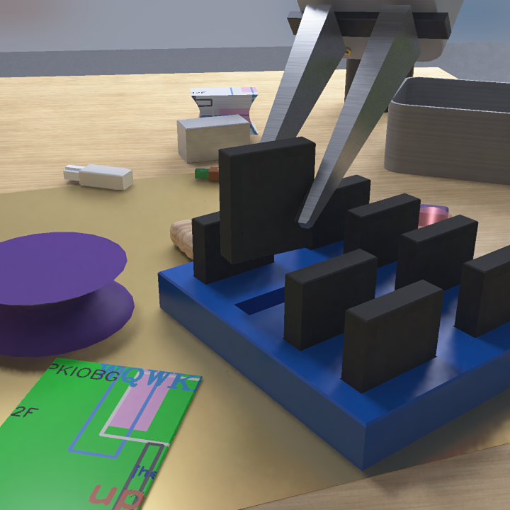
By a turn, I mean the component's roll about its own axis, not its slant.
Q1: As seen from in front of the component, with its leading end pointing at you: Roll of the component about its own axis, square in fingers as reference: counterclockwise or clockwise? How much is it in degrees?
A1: Counterclockwise, 30.6°

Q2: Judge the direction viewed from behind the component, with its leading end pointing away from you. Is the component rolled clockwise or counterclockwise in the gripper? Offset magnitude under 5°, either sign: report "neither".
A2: Clockwise

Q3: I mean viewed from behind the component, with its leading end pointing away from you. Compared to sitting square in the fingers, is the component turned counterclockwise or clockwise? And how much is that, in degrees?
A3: Clockwise, 30.6°

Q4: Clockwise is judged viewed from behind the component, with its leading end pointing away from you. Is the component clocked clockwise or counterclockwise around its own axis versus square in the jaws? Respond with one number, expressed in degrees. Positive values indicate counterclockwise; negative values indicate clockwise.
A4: -30.6
